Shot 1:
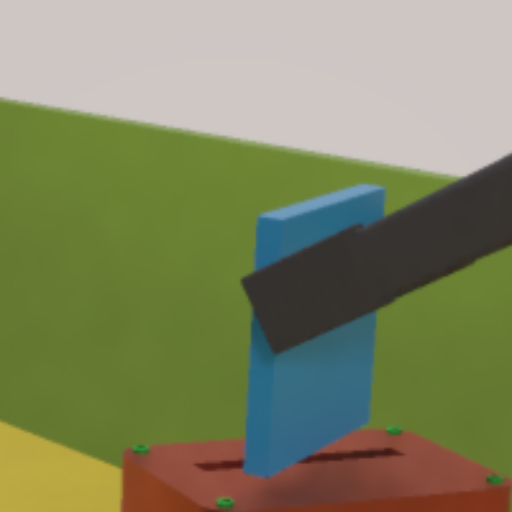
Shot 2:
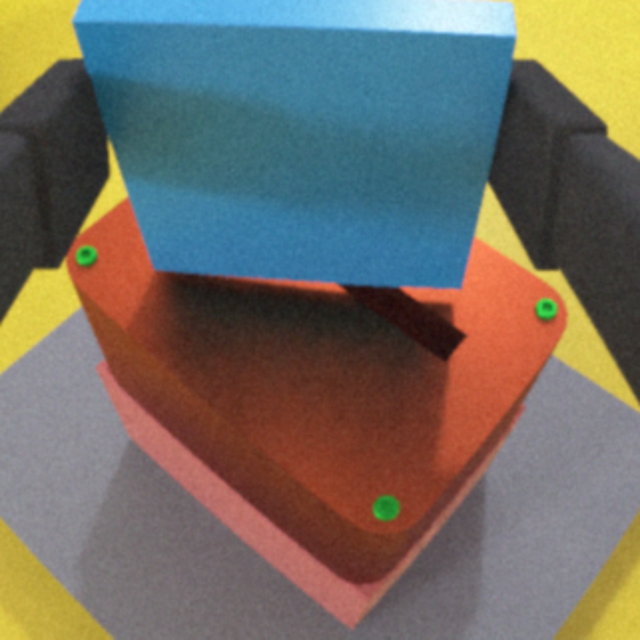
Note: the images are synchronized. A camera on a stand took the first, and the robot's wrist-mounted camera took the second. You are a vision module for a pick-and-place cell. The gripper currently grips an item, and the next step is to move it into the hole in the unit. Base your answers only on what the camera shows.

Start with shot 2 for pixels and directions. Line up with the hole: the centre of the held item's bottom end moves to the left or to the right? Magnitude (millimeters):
5.3 mm right
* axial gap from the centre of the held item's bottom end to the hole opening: 4.9 mm
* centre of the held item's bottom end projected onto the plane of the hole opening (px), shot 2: [306, 280]
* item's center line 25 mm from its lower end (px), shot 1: [315, 350]
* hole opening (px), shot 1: [301, 459]
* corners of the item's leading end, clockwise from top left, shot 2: [160, 240], [461, 259], [461, 290], [154, 270]

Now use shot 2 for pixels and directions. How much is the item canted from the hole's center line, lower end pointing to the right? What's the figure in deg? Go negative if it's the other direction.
+2.5

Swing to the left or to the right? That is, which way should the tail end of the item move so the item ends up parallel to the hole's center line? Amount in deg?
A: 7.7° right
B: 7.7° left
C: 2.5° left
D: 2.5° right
D
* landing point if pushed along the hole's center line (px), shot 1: [307, 466]
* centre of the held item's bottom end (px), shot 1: [309, 447]
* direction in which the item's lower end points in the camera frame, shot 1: [-0.05, 0.96, 0.27]
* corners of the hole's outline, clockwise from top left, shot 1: [192, 463], [391, 448], [405, 455], [204, 471]
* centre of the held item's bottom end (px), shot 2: [307, 266]
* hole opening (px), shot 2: [335, 263]

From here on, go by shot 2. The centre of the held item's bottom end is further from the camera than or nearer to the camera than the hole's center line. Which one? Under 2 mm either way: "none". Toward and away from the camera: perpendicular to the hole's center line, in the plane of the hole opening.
nearer

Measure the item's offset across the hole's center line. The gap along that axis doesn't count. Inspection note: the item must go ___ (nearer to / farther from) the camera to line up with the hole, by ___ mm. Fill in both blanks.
Farther from, 4.2 mm

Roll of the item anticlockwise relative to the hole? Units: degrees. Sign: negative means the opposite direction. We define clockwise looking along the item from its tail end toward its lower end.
+35.5

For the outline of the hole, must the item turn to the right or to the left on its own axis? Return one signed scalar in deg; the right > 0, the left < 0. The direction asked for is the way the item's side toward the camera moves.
-35.5
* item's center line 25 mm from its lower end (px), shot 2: [302, 185]
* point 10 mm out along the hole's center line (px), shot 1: [303, 420]

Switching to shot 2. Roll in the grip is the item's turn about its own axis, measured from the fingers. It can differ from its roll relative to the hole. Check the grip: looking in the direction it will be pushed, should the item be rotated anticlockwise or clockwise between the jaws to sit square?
It should be rotated anticlockwise between the jaws.

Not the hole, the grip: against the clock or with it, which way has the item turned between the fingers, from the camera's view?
with
